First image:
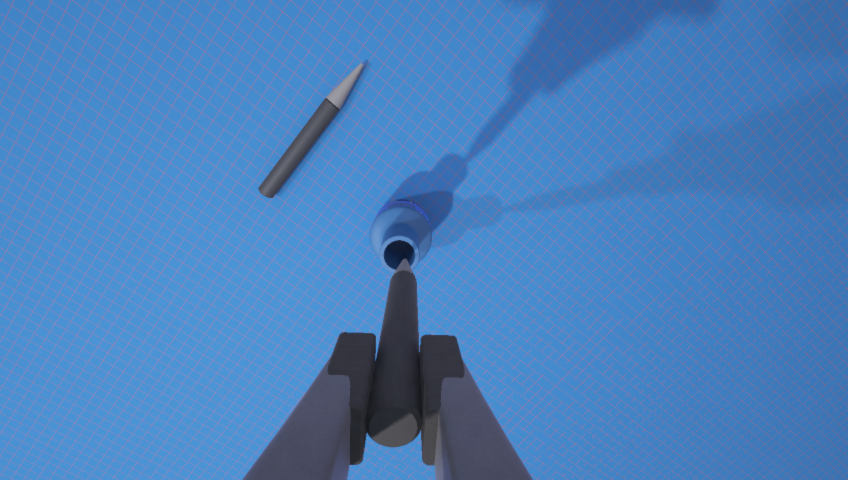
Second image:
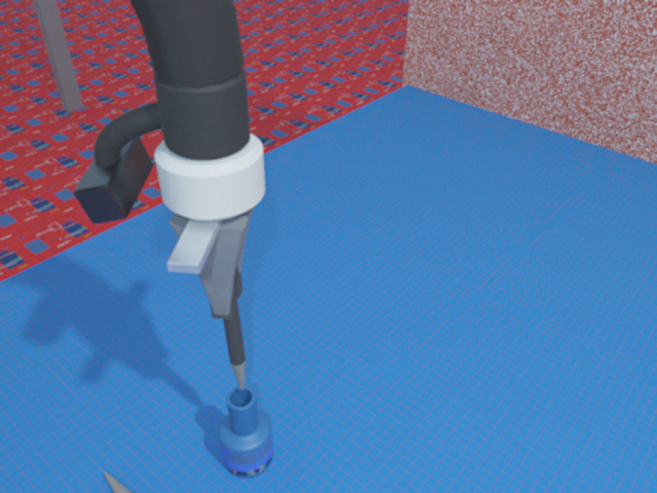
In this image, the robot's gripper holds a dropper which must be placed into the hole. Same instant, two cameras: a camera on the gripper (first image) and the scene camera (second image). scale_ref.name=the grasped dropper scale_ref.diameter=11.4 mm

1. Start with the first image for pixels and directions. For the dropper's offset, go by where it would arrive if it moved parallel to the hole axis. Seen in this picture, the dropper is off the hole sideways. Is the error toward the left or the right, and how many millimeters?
Toward the right, 3.0 mm
